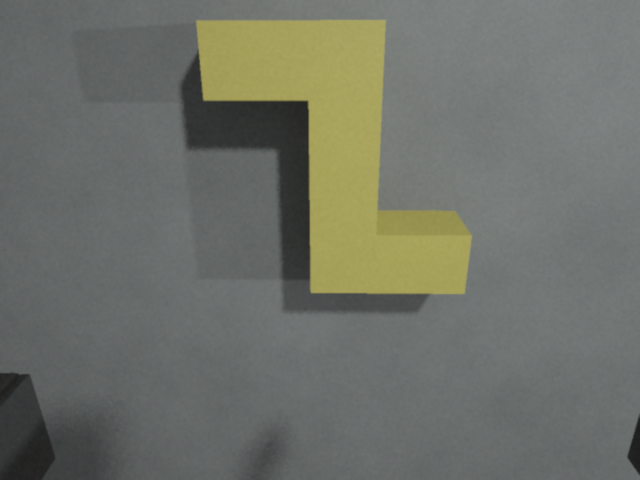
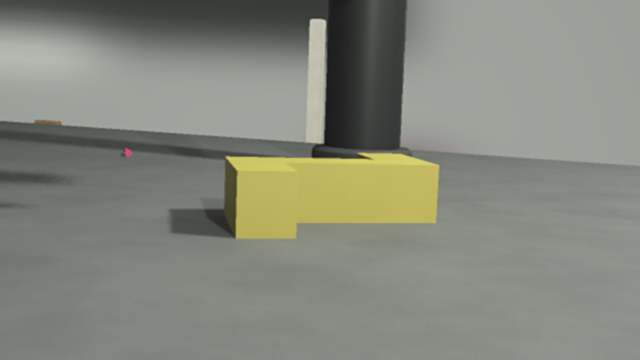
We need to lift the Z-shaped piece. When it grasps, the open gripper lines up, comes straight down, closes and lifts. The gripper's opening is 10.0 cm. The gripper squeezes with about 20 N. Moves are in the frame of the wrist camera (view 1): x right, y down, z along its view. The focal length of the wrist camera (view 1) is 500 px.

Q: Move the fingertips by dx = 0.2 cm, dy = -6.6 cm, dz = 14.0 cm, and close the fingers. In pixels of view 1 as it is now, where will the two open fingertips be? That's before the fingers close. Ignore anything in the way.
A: [218, 161] and [441, 156]

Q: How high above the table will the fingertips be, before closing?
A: 0.8 cm

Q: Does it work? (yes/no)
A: yes
